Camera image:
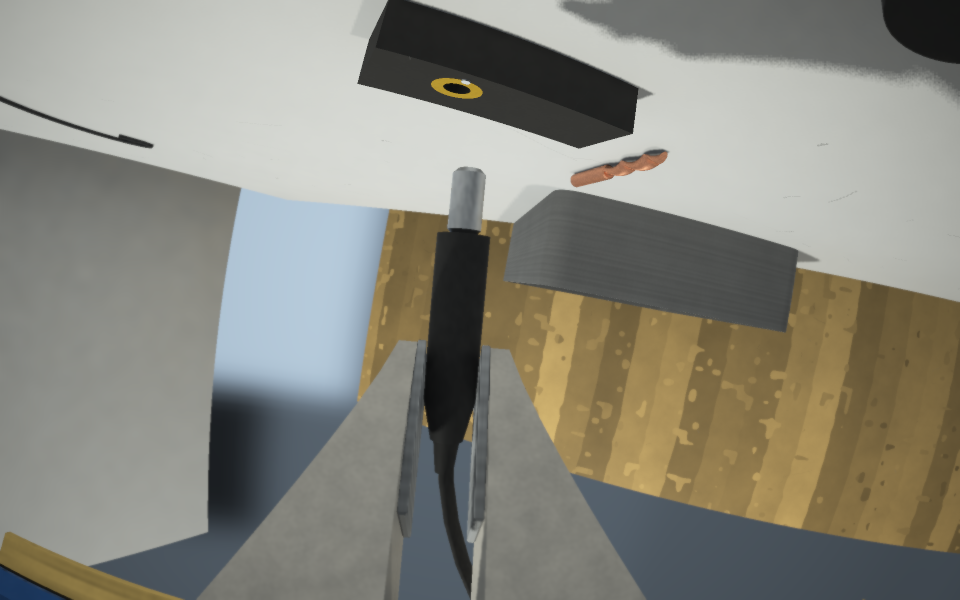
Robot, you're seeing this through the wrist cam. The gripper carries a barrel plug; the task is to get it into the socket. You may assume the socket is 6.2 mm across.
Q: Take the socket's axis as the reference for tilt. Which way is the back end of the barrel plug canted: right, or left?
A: It's canted right.
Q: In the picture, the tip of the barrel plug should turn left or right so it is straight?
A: right
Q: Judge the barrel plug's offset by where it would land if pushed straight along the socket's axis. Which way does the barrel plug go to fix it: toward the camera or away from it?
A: Away from the camera, 25.7 mm.
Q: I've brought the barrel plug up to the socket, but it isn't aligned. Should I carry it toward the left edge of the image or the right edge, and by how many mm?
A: The left edge, 5.4 mm
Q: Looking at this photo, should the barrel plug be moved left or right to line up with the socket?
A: It should be moved left.
